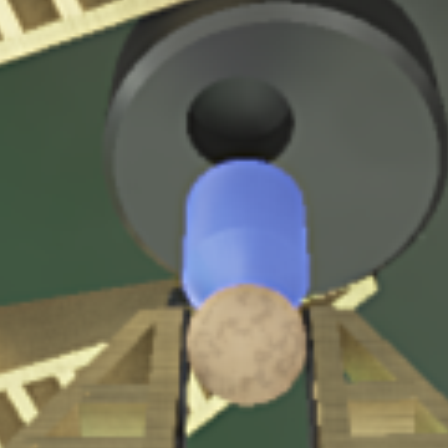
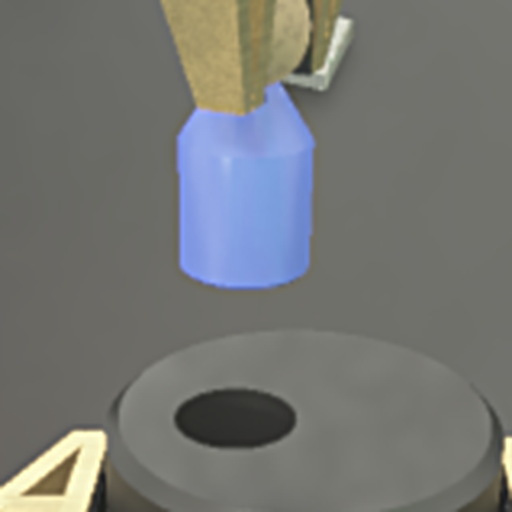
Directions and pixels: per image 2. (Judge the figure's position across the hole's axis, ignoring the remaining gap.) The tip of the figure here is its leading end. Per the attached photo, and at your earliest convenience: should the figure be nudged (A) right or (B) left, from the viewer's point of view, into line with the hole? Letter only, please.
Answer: B
